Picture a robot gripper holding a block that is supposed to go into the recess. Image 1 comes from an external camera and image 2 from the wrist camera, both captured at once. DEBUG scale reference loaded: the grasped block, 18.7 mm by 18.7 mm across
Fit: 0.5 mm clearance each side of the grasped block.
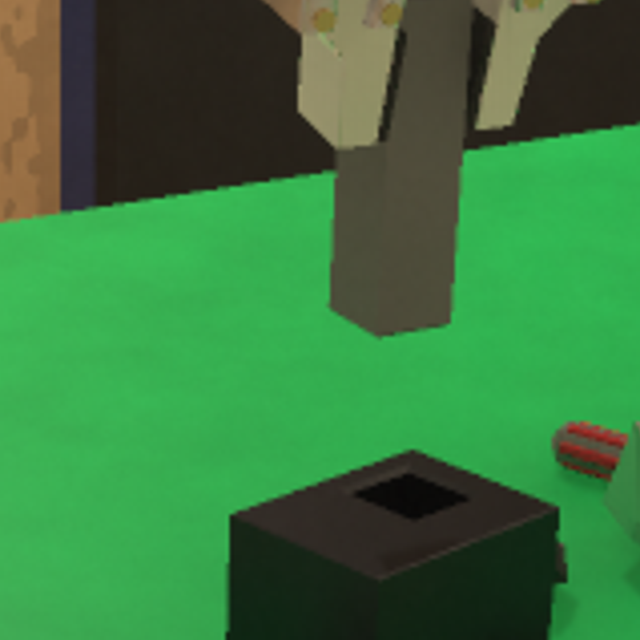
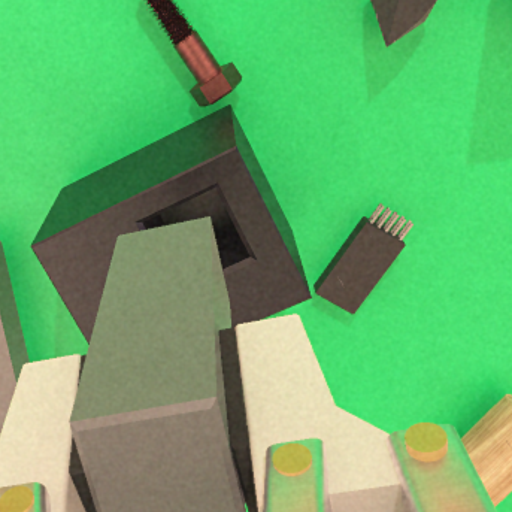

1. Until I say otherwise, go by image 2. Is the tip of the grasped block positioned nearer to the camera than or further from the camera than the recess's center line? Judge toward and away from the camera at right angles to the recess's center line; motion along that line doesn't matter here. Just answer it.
nearer
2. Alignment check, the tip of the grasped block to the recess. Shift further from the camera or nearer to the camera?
further
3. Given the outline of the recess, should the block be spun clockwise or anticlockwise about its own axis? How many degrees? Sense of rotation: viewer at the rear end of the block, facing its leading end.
14° anticlockwise
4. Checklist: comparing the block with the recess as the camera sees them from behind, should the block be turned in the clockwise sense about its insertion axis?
No
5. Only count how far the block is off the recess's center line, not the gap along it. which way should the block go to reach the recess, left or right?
right
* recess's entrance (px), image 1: [411, 491]
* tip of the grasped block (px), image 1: [389, 319]
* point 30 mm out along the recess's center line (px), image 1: [418, 359]
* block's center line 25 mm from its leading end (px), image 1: [396, 204]
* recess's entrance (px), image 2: [196, 241]
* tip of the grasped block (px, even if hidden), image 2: [174, 267]
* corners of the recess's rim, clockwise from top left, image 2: [141, 224], [215, 189], [250, 258], [178, 291]
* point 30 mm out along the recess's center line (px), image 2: [195, 289]
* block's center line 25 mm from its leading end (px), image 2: [170, 320]
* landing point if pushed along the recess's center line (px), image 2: [179, 211]
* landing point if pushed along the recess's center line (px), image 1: [380, 480]
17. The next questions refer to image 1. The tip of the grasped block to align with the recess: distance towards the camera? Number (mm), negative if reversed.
+5.6
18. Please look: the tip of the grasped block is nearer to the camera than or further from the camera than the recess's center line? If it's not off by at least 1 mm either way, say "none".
further
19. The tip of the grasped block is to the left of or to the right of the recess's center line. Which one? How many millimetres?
6.7 mm left
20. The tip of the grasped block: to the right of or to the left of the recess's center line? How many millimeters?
6.7 mm left
